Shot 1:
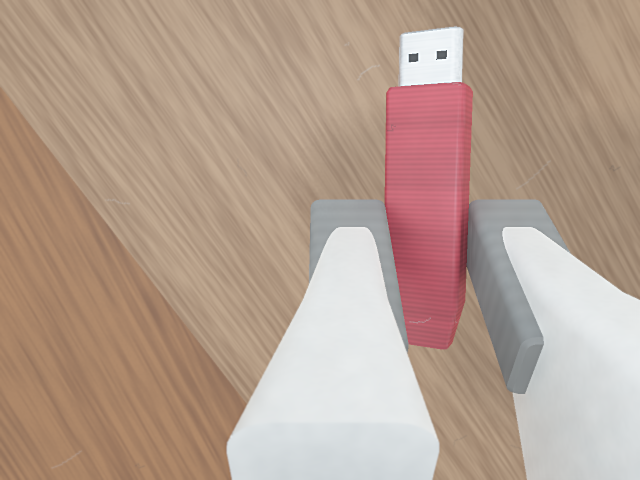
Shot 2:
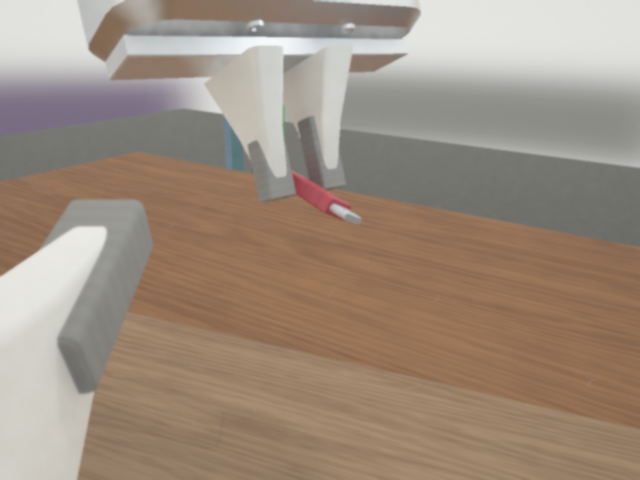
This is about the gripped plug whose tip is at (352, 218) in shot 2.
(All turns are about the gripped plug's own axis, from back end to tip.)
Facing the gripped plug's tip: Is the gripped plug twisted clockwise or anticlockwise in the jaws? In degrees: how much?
clockwise, 27°
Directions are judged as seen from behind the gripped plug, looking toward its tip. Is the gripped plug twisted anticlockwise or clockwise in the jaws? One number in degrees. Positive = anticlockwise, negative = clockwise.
+27
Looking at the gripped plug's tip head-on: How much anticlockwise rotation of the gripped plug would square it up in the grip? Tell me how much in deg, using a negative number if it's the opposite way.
+27
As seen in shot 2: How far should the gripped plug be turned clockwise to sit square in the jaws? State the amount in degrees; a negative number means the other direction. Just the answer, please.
-27
